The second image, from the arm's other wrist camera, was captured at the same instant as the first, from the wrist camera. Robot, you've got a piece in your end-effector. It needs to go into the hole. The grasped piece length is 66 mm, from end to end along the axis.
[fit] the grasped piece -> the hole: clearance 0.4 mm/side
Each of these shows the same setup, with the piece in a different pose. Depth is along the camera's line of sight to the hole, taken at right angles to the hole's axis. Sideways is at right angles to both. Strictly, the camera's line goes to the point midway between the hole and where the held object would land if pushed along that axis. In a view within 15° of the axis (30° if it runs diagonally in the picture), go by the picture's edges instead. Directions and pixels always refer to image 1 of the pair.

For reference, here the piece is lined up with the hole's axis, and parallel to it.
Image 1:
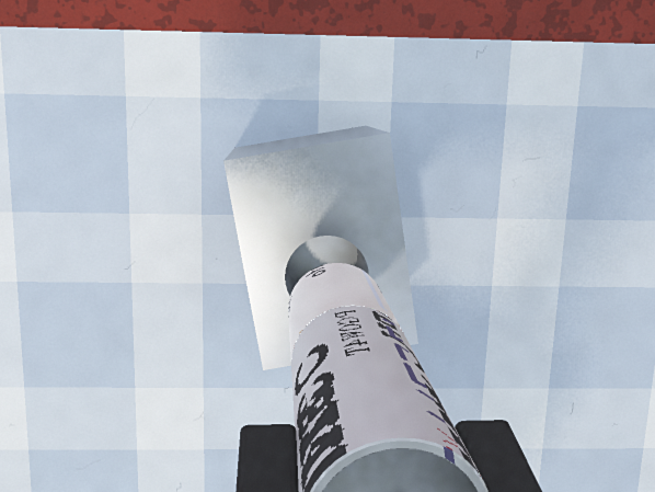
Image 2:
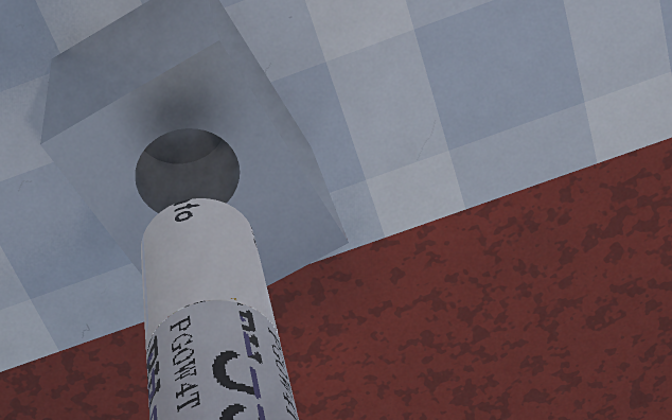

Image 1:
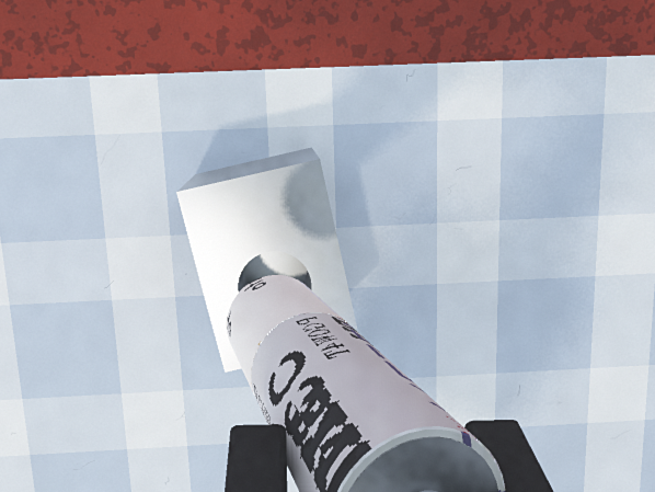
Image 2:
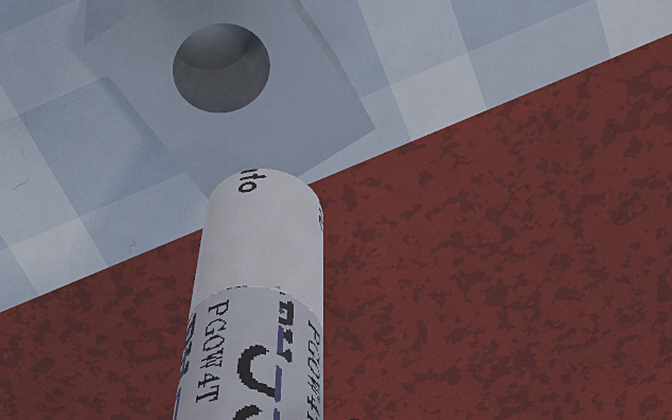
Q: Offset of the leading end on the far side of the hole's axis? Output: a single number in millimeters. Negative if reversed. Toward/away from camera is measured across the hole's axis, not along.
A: -6
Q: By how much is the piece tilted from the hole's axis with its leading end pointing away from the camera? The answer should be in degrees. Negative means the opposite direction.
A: 3
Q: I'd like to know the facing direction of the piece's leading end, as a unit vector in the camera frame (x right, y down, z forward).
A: [-0.26, -0.15, 0.95]

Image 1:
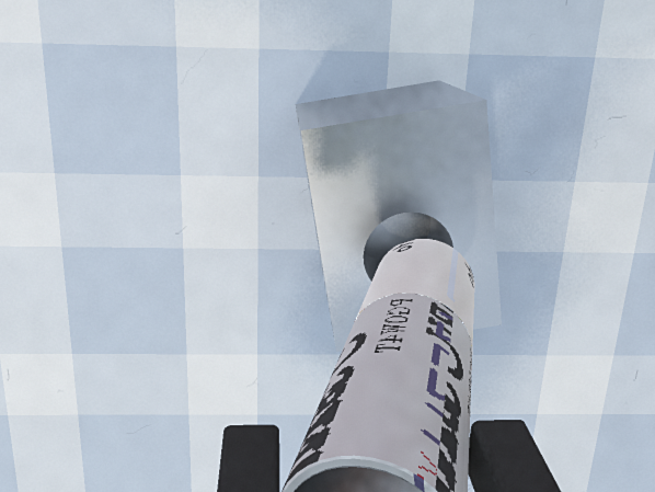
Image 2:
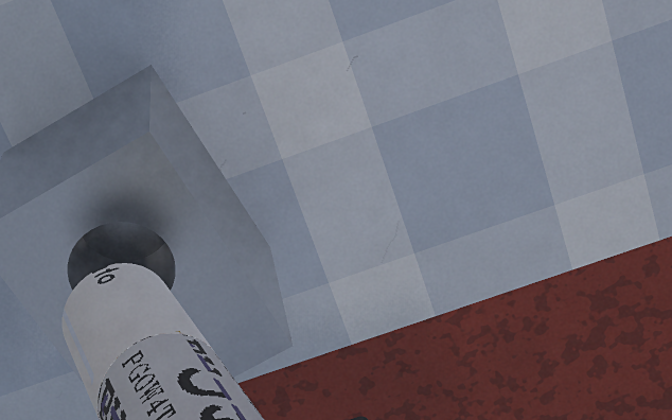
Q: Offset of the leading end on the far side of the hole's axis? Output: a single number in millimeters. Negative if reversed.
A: 0
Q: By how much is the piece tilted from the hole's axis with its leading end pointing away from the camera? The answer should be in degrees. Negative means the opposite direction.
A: 9
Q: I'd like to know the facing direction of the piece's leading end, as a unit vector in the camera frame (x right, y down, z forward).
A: [0.26, -0.30, 0.92]
